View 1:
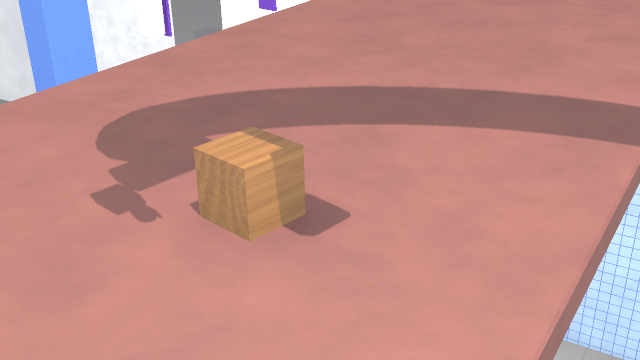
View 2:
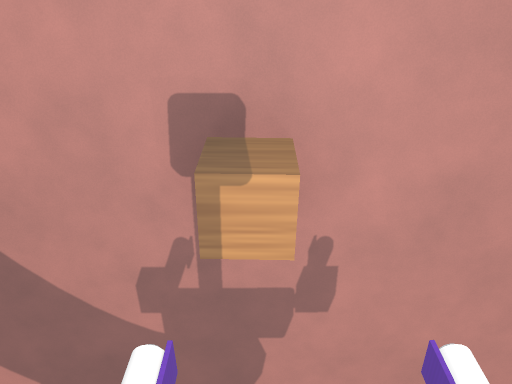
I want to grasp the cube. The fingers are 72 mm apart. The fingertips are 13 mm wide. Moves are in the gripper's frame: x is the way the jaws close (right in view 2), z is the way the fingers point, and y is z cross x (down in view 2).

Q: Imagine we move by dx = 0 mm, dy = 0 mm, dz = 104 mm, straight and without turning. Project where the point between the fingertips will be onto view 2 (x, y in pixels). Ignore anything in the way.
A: (282, 190)

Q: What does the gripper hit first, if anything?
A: The cube

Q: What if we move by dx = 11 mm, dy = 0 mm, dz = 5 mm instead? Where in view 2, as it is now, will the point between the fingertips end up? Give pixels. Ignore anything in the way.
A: (333, 342)
